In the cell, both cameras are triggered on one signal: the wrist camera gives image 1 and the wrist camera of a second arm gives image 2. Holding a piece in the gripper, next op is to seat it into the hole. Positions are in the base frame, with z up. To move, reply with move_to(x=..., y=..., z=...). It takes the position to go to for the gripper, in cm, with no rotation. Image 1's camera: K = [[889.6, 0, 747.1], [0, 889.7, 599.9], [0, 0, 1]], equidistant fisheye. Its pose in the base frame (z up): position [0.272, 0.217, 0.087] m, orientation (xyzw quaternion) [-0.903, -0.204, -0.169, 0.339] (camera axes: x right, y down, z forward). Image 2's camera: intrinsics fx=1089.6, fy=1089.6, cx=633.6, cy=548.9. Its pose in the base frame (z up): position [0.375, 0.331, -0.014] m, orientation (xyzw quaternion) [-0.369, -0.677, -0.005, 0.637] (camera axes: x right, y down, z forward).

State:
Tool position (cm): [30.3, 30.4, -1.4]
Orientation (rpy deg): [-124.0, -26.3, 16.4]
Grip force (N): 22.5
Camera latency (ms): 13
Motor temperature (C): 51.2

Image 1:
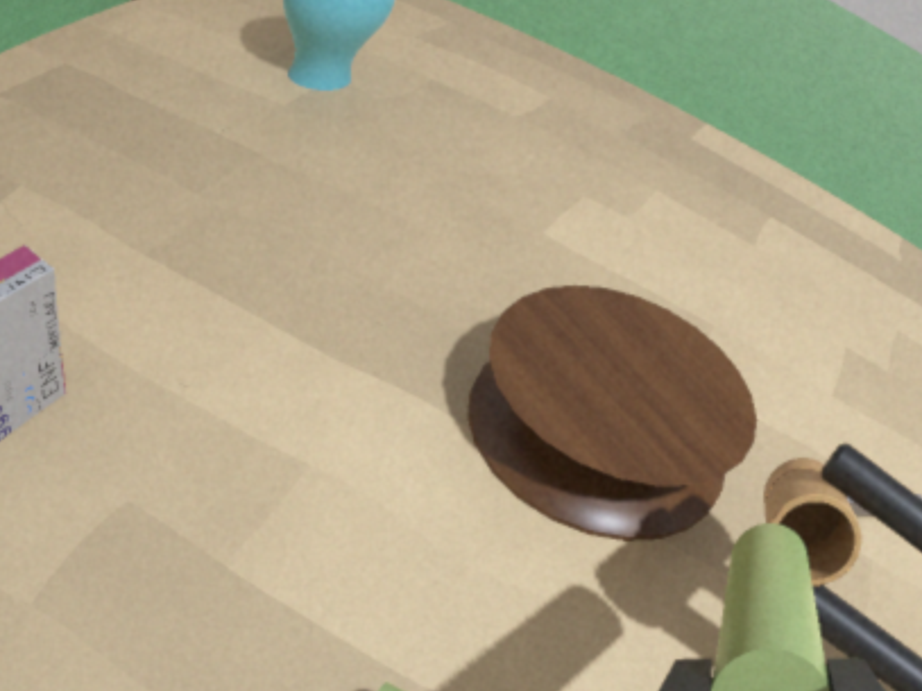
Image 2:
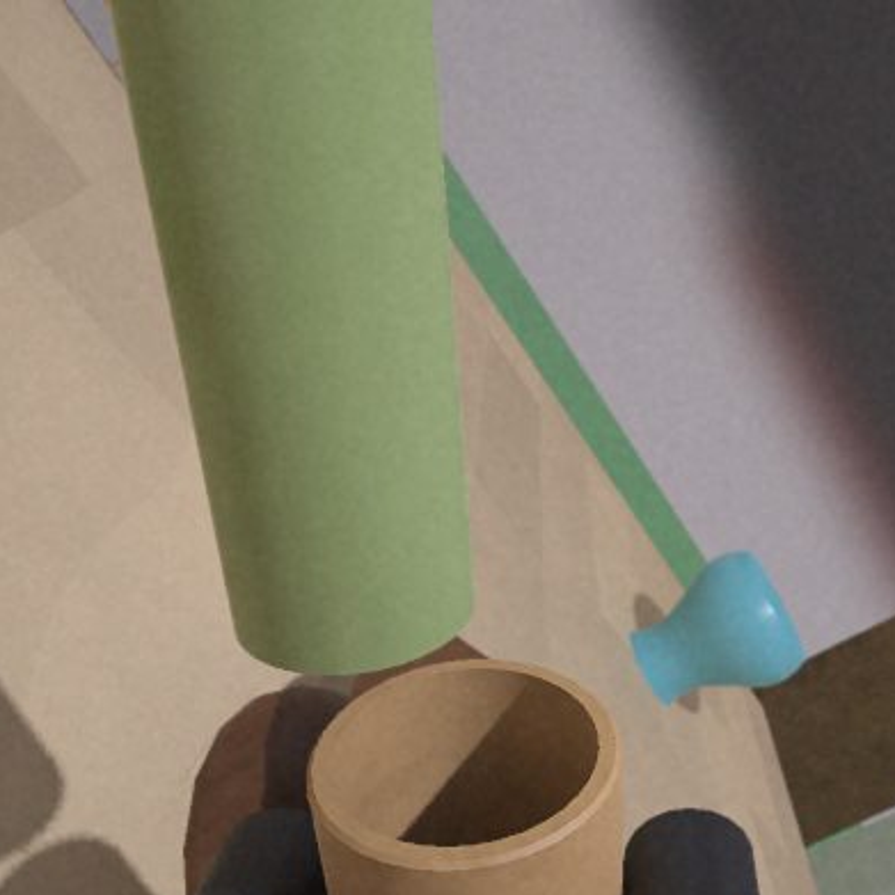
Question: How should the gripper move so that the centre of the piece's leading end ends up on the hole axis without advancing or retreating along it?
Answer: move_to(x=31.1, y=30.8, z=-0.7)
